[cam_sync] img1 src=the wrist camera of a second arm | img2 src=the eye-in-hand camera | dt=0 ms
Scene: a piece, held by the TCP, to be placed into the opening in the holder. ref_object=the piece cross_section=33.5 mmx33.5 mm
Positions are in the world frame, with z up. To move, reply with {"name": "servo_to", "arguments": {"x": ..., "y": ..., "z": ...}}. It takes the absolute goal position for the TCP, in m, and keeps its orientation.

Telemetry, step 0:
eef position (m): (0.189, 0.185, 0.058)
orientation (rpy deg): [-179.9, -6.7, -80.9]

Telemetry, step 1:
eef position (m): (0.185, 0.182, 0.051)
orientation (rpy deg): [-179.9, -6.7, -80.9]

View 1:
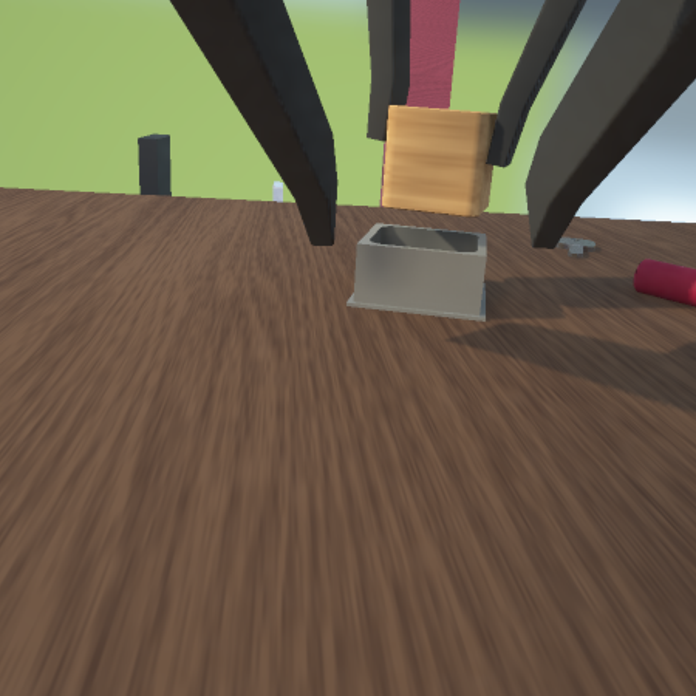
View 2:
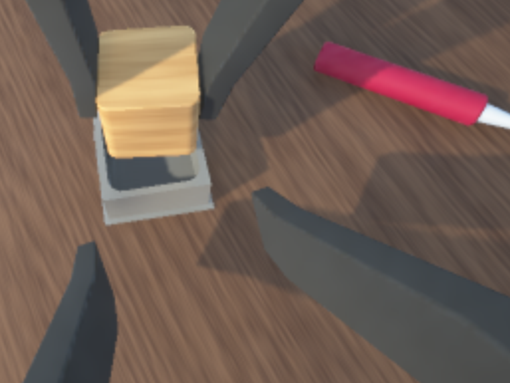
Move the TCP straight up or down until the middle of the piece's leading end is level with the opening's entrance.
{"name": "servo_to", "arguments": {"x": 0.185, "y": 0.182, "z": 0.040}}
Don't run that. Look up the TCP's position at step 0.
(0.189, 0.185, 0.058)
